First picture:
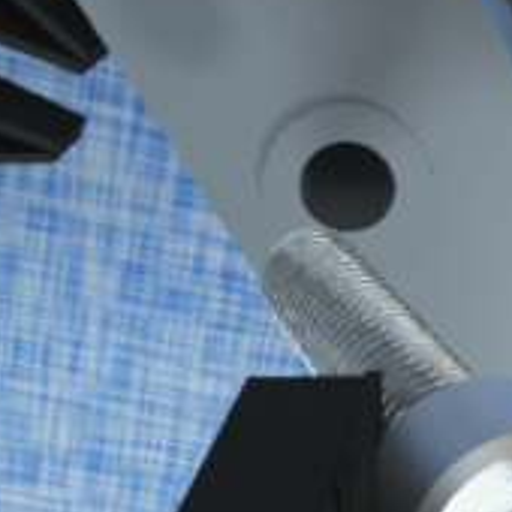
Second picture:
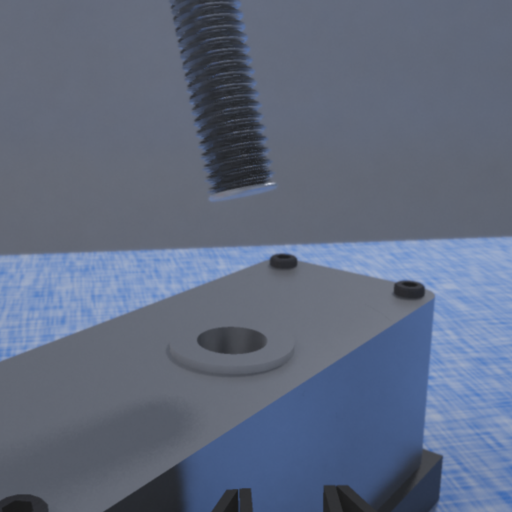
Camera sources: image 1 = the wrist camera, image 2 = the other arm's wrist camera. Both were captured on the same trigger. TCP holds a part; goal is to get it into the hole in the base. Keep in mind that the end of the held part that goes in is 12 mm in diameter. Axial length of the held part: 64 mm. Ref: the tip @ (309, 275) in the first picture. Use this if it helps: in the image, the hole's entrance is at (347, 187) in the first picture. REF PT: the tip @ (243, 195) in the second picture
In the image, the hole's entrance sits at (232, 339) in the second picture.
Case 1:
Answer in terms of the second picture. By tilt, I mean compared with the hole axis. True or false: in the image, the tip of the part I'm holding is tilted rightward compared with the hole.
True

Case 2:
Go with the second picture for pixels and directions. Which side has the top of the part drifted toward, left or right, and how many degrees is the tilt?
Left, 12.5°

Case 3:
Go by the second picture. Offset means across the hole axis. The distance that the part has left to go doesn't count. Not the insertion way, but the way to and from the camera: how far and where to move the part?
2.7 mm farther from the camera

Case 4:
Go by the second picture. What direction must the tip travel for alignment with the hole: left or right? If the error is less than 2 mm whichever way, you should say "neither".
neither

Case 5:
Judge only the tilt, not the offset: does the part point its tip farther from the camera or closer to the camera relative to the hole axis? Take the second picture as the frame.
Closer

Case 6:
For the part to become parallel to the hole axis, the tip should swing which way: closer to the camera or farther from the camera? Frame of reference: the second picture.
Farther
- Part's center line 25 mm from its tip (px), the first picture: (374, 356)
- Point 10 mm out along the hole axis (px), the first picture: (343, 217)
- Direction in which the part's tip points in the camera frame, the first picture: [-0.35, -0.39, 0.85]
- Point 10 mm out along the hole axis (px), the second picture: (233, 285)
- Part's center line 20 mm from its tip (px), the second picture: (219, 76)
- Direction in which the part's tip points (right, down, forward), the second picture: [0.20, 0.98, -0.03]
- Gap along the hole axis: 26.7 mm
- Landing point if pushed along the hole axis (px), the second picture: (240, 346)
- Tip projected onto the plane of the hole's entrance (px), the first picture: (323, 188)

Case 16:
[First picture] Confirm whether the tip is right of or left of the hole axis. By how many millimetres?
3.0 mm left

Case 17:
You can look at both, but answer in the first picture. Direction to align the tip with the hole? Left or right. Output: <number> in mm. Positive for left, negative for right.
-3.0
